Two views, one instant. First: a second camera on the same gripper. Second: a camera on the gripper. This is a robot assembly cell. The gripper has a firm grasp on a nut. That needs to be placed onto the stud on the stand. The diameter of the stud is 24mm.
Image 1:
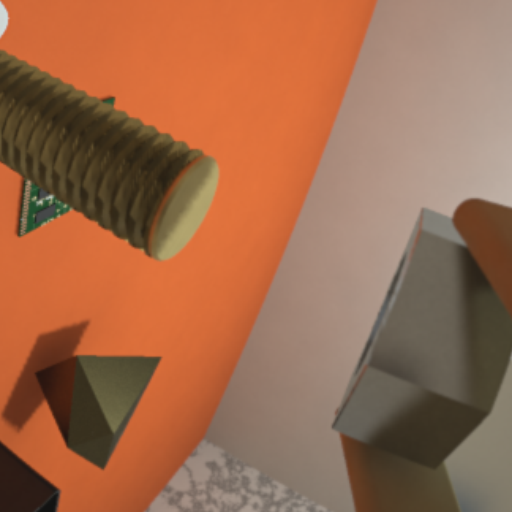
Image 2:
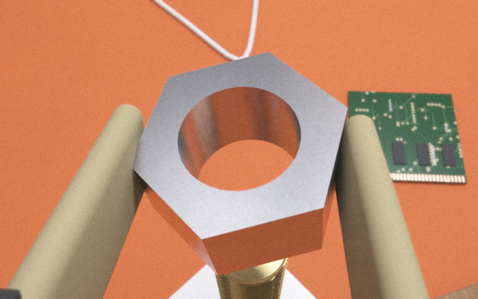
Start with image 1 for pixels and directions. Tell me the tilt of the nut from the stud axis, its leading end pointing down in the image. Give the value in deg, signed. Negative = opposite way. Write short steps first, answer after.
Leading end at [381, 314]
20 mm back along its center line: [480, 353]
If it were straight, that would be at [475, 363]
The difference has a component of 11.3 px up in the image
At about 5.6 px/mm, that's 11.3 / 5.6 = 2.0 mm
Its rear end leans asin(2.0 / 20) = 6° that way, so its leading end points down in the image
=> 6

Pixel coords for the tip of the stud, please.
[189, 211]

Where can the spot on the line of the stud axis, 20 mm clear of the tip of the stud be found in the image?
[278, 260]

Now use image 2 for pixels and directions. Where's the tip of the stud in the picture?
[249, 244]

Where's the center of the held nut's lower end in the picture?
[248, 184]

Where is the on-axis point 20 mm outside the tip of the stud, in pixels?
[249, 219]

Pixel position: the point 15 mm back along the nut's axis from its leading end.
[241, 150]

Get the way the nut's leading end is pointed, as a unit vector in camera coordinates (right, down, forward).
[0.12, 0.53, 0.84]

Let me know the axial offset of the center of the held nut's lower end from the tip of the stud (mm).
41.6

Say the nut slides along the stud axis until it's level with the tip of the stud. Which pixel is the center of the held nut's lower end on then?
[249, 244]

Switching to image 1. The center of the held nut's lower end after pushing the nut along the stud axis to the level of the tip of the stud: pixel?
[189, 211]

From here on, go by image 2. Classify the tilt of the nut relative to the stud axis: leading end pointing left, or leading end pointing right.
right

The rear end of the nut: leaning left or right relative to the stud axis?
left

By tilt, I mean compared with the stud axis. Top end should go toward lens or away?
toward

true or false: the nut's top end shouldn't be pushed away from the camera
true
